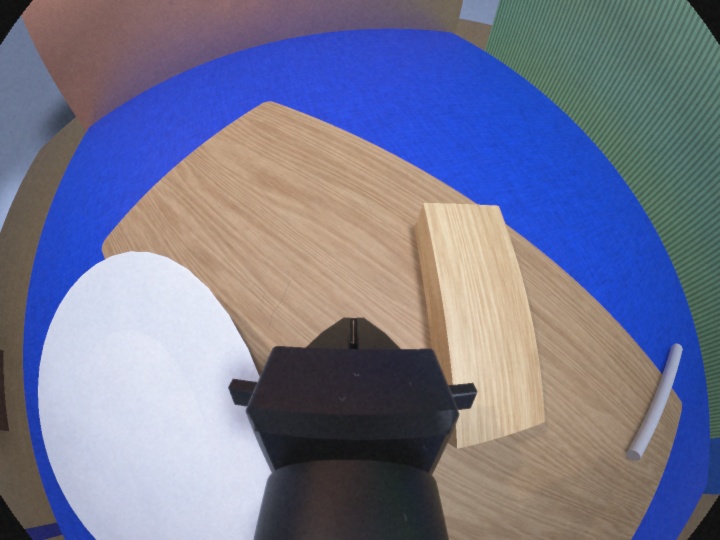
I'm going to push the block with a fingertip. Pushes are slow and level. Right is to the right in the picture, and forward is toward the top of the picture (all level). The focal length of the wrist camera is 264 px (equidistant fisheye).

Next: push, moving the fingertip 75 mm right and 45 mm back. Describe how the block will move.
It slides, and turns counterclockwise by about 25° (seen from above).
